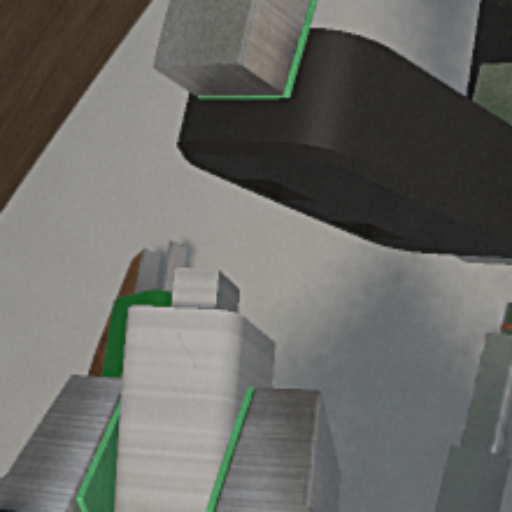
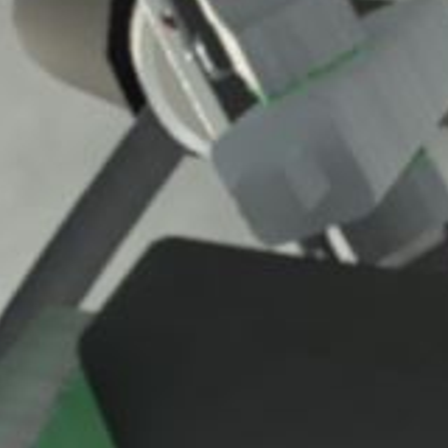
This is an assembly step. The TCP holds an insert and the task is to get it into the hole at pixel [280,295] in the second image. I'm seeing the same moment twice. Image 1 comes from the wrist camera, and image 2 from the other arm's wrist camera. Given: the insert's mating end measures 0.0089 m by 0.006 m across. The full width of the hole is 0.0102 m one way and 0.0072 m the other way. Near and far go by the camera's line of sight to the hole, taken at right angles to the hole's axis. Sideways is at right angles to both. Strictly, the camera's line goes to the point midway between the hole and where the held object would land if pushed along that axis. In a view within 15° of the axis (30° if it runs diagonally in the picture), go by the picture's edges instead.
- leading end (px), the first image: [208, 278]
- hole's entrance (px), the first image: [275, 190]
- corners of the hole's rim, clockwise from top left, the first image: [231, 178], [270, 180], [318, 201], [280, 199]
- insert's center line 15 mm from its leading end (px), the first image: [198, 391]
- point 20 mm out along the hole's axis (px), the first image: [248, 334]
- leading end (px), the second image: [267, 200]
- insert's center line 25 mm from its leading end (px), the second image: [347, 117]
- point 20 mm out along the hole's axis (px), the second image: [349, 189]
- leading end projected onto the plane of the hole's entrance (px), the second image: [214, 275]
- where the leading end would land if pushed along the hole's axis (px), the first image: [229, 172]

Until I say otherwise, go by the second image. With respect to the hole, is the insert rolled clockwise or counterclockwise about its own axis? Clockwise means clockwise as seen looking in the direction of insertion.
clockwise

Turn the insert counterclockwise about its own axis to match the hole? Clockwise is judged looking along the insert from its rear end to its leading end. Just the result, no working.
yes

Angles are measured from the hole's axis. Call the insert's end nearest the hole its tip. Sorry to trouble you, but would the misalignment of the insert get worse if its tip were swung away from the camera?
No

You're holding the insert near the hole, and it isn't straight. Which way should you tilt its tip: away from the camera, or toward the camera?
away

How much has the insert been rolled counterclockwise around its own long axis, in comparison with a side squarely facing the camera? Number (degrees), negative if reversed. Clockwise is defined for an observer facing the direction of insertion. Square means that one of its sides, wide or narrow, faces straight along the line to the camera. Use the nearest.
19.7

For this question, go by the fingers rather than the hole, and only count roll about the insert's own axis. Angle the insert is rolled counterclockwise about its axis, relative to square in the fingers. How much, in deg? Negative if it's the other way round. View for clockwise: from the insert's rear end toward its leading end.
0.0

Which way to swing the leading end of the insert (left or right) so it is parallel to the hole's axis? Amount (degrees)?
4.4° right

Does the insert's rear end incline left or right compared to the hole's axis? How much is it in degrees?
4.4° right

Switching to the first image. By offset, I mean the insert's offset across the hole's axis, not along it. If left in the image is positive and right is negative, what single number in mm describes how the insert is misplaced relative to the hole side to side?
+6.5 mm

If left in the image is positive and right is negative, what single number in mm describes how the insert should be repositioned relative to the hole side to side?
-6.5 mm
